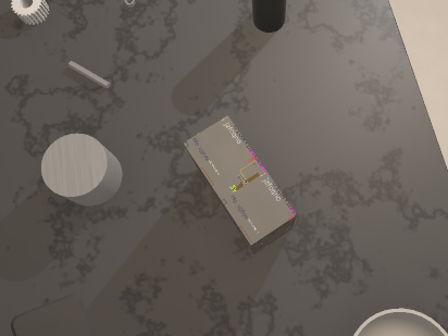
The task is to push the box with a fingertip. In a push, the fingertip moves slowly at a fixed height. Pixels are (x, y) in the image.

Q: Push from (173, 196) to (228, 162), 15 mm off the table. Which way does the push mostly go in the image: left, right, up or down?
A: right

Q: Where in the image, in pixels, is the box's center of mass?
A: (241, 189)

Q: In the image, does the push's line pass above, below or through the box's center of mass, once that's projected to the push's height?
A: Above it

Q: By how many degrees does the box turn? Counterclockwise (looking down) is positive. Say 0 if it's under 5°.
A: -36
